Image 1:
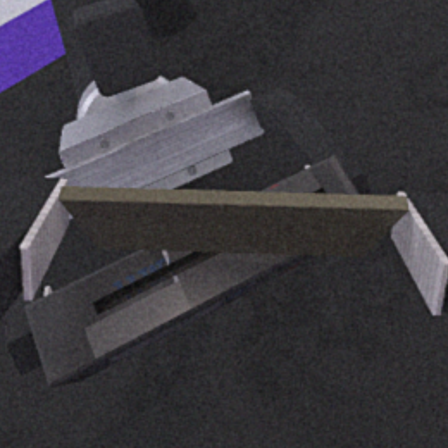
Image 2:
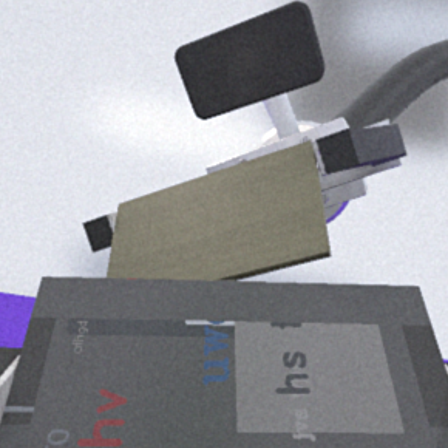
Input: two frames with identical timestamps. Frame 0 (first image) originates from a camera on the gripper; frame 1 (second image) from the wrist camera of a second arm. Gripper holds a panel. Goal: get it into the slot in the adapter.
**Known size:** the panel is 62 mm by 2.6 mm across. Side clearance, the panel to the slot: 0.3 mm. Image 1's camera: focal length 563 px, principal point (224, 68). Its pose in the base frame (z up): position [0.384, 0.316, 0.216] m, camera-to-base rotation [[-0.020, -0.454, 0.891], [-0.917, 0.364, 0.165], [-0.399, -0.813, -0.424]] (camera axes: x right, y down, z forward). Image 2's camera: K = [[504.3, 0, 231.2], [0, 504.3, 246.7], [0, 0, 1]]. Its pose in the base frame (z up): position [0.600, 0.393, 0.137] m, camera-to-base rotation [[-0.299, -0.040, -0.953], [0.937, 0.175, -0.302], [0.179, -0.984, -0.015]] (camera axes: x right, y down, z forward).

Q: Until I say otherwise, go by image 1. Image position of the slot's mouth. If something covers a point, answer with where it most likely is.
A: (216, 247)
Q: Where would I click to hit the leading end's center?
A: (230, 247)
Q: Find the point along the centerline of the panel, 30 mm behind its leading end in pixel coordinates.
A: (232, 210)
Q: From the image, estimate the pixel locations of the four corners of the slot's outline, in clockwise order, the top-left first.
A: (92, 302), (322, 187), (328, 198), (97, 315)
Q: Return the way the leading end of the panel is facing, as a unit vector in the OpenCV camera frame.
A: [0.00, 0.51, 0.86]
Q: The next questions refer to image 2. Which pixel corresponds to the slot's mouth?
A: (218, 298)
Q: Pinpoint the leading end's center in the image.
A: (207, 285)
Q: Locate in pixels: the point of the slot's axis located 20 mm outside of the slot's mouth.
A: (218, 235)
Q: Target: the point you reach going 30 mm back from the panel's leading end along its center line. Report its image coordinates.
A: (209, 195)
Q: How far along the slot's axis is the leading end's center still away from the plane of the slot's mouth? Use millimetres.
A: 5.3 mm
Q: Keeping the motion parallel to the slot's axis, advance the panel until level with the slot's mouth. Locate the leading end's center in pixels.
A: (207, 303)
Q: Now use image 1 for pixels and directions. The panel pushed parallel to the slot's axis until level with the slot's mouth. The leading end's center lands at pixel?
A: (229, 251)
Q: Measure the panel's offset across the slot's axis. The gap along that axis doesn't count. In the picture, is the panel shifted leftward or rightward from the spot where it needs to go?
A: It's shifted rightward.
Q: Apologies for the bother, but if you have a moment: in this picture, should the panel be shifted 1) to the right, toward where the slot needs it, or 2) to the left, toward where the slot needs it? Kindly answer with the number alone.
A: 2
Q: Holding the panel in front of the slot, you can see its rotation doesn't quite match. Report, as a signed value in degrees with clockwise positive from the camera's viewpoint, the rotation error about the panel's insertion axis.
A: +28 degrees
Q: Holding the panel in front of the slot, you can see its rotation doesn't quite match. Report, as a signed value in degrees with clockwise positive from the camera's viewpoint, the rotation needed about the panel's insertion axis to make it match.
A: -28 degrees
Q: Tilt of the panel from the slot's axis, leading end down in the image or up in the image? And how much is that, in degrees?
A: Down, 3°
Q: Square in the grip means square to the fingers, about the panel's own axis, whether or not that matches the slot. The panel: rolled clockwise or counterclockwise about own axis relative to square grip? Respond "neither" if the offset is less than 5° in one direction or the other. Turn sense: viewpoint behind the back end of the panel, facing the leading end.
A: neither
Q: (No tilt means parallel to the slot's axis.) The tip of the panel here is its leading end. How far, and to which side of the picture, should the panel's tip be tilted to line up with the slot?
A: 2° to the left
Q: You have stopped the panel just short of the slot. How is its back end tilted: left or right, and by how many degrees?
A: Left, 2°
